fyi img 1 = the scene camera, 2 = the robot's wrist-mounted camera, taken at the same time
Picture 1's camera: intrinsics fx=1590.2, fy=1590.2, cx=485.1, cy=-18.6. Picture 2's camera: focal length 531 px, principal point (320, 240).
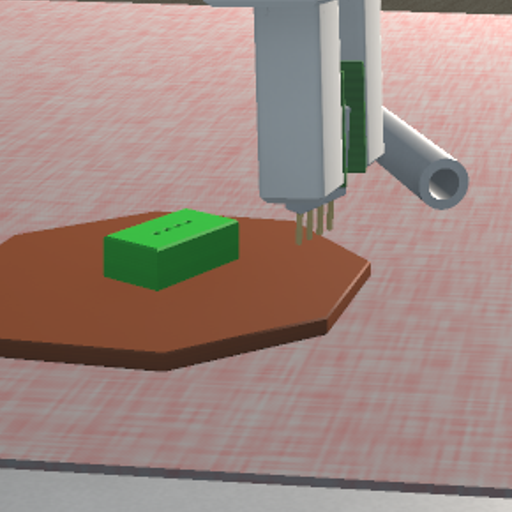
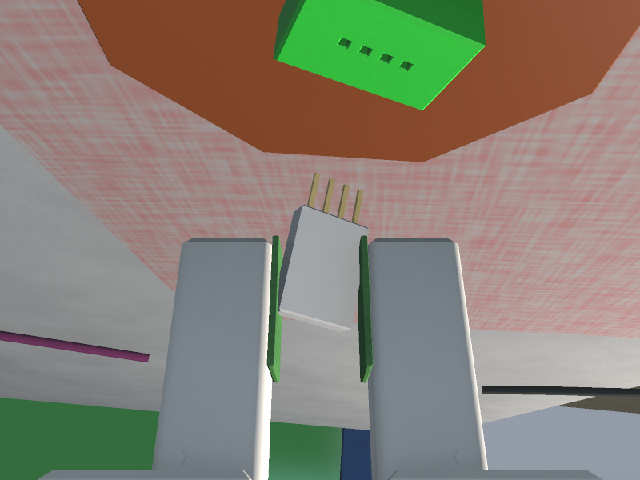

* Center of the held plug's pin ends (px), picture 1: (314, 236)
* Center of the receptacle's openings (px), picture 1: (172, 227)
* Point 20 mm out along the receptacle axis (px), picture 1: (170, 113)
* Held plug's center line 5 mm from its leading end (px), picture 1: (315, 209)
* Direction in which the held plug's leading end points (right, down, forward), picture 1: [-0.07, 0.96, 0.28]
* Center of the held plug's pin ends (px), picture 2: (339, 182)
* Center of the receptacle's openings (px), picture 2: (375, 55)
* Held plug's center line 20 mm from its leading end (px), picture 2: (314, 307)
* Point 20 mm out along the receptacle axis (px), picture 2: (368, 216)
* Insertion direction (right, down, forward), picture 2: [0.08, -0.91, 0.41]
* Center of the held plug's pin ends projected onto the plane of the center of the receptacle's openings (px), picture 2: (339, 175)
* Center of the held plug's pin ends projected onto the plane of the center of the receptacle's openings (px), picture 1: (314, 243)
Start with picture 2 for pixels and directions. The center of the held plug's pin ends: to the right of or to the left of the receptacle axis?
Left
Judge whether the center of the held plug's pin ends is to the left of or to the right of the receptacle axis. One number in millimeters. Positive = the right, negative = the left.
-4
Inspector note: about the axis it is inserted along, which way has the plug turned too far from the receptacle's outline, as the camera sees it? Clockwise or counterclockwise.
clockwise
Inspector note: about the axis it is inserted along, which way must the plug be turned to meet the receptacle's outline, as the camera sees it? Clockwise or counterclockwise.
counterclockwise
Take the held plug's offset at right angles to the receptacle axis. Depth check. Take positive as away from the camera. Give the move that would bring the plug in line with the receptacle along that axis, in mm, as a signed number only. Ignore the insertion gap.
-26
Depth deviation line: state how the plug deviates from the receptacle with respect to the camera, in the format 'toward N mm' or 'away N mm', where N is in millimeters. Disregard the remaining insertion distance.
away 26 mm
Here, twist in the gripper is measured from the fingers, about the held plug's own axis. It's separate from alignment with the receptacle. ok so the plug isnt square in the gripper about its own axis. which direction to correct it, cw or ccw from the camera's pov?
ccw
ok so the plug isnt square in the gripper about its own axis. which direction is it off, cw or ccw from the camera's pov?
cw
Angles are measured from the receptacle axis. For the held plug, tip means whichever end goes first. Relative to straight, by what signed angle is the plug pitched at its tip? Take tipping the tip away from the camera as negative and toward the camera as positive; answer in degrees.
+4.2°
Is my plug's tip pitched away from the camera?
No.
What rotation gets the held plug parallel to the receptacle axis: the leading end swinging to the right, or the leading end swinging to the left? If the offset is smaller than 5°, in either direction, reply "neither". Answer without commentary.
Left
